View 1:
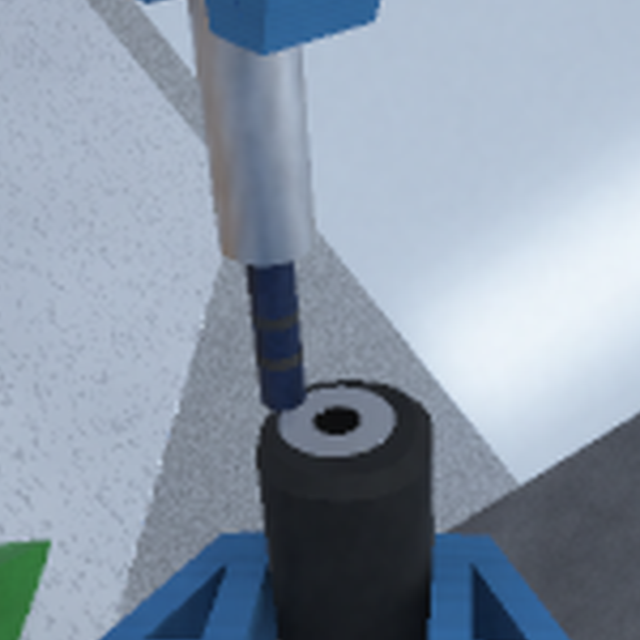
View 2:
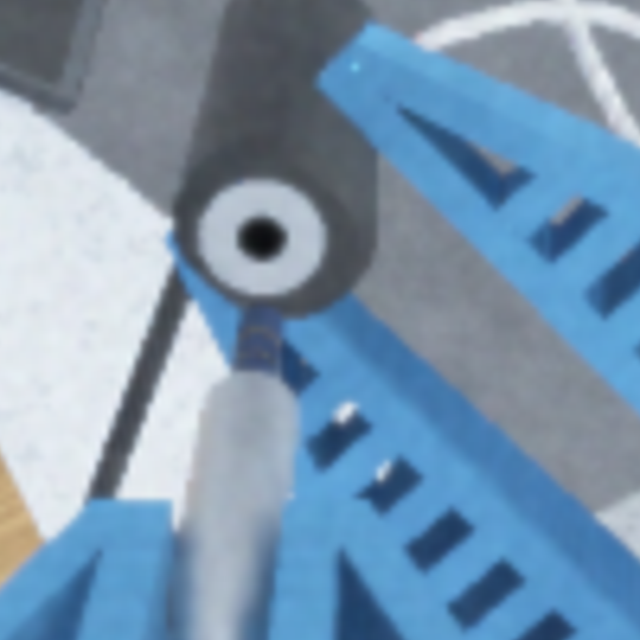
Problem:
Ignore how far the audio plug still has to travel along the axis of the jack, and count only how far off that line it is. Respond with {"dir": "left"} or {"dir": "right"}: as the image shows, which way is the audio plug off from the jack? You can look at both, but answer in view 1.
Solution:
{"dir": "left"}
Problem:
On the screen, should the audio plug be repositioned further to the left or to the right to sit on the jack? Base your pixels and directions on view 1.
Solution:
It should be repositioned further to the right.
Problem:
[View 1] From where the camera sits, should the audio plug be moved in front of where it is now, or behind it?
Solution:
behind
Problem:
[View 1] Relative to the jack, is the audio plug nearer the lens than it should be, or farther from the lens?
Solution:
Nearer
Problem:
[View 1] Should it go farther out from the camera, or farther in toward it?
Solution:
Farther out from the camera, 3.0 mm.
